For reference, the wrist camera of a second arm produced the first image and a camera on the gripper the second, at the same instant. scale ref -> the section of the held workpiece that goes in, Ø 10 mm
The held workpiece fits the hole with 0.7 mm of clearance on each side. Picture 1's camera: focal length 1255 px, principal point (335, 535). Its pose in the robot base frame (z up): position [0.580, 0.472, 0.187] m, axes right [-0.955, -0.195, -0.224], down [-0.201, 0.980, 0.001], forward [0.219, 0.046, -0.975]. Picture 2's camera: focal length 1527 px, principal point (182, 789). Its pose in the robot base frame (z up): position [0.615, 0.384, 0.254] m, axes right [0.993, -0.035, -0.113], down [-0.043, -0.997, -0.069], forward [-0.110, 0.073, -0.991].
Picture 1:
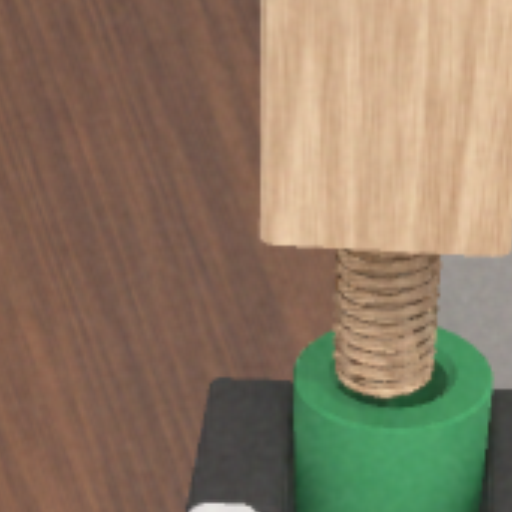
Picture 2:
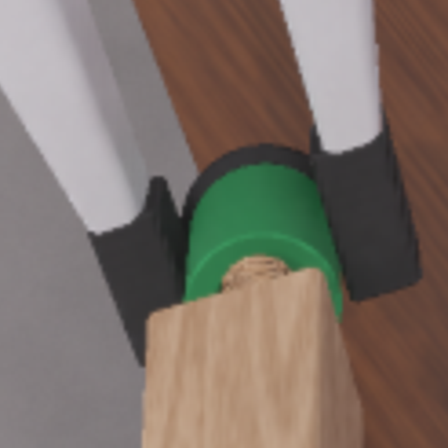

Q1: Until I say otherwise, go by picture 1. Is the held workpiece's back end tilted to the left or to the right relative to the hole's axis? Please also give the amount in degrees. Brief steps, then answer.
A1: Tip at (383, 370)
30 mm back along its center line: (396, 66)
If it were straight, that would be at (395, 66)
The difference has a component of 1.3 px to the right
At about 12.09 px/mm, that's 1.3 / 12.09 = 0.1 mm
Its back end leans asin(0.1 / 30) = 0° that way
So: 0 deg

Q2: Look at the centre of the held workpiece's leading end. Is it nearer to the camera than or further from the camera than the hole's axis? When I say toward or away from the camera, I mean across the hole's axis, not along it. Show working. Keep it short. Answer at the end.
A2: Picture 1: tip at (383, 370), hole at (393, 370)
Picture 2: tip at (259, 290), hole at (262, 309)
Let g be the gap along the axis, d the offset away from picture 1's camera, and s the offset to the right in picture 1
s ≈ -1.0 mm
In picture 1 it looks 0.0 mm out along the axis: 0.83 g + 0.56 d = 0.0
In picture 2 it looks -2.3 mm out along the axis: 0.48 g + 0.83 d + 0.29 s = -2.3
Solving: g = 2.7 mm, d = -4.0 mm
So: Nearer
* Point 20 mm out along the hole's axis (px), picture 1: (401, 188)
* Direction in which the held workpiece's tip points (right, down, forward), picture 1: [-0.01, 0.75, 0.66]
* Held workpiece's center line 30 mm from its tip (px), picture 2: (256, 423)
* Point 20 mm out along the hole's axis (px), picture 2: (261, 394)
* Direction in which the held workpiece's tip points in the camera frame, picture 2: [0.05, -0.72, 0.69]
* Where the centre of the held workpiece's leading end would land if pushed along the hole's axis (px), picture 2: (259, 279)
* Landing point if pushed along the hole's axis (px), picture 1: (382, 393)

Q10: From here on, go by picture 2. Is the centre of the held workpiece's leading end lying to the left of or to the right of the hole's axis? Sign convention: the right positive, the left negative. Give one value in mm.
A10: -0.4
